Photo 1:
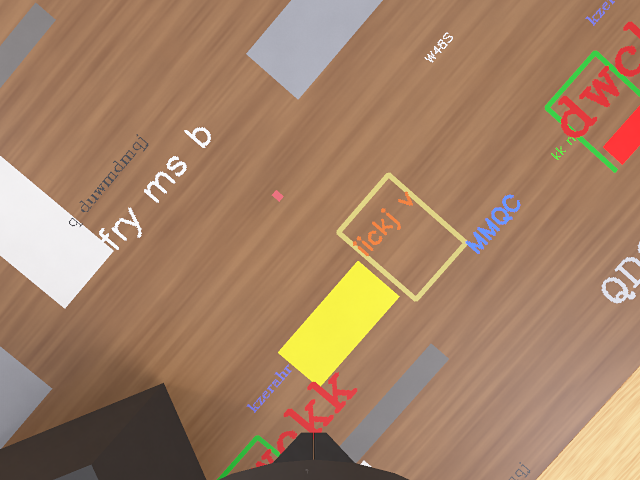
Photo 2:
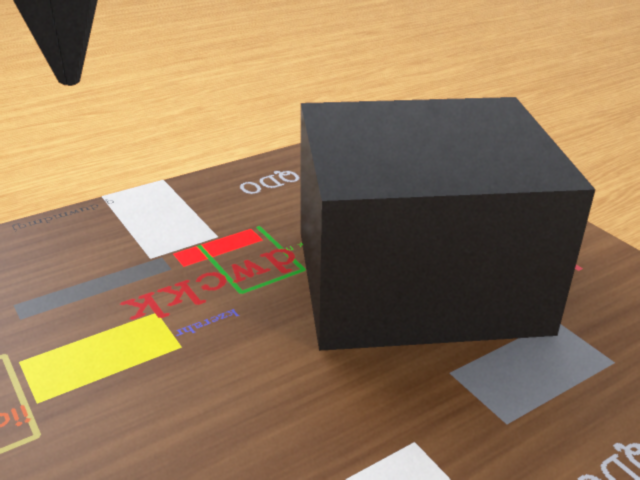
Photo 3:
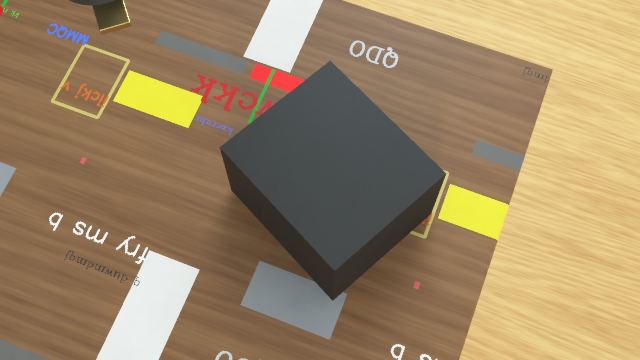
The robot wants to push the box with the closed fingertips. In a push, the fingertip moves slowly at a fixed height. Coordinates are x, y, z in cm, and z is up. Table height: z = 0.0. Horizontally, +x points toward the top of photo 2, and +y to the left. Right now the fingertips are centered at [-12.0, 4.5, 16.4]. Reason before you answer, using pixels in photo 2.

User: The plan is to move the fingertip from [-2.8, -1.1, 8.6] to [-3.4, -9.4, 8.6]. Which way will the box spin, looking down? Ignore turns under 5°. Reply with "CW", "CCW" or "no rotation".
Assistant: Center of mass: [424, 215]
Path: [231, 152] to [373, 158]
Looking along the push, its line passes 0.1 cm left of the center of mass.
That leaves almost no lever to turn it.
Answer: no rotation
